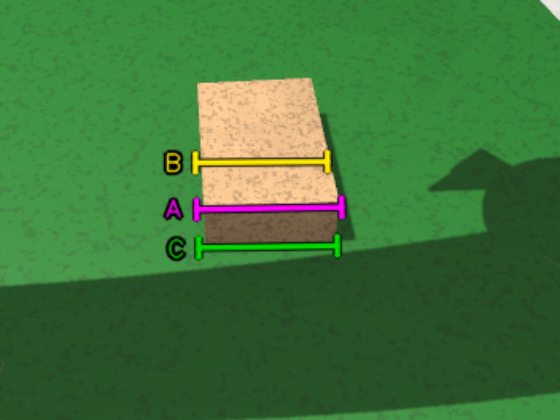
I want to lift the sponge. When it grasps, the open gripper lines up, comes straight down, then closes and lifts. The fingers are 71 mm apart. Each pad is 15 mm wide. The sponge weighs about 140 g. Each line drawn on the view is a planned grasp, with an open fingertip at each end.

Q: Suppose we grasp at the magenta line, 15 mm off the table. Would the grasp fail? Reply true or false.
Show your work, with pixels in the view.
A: Open fingertips: (196, 209) and (341, 207)
Way in: clear.
The fingers overlap it by 13 mm from their tips.
Width at the pads: 63 mm
Once gripped, the pads press on it head-on.
Weight: about 140 g
Center of mass: (261, 157), 39 mm horizontally from the middle of where it's gripped
The pads can hold that.
Answer: false
